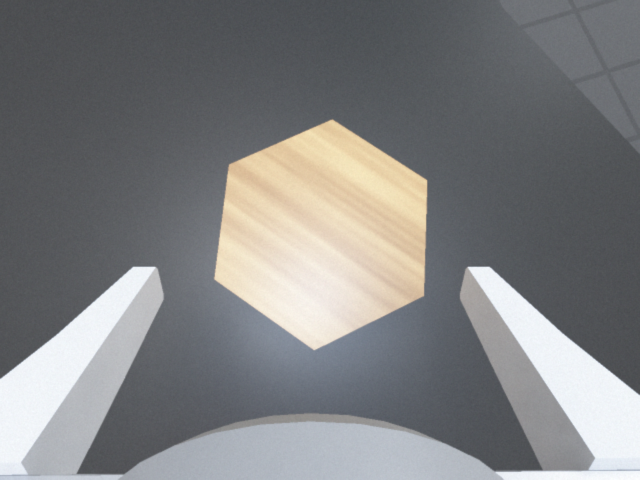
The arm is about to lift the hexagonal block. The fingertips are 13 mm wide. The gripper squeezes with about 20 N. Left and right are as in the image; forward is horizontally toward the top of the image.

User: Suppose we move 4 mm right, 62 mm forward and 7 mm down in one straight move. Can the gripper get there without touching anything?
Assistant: Yes
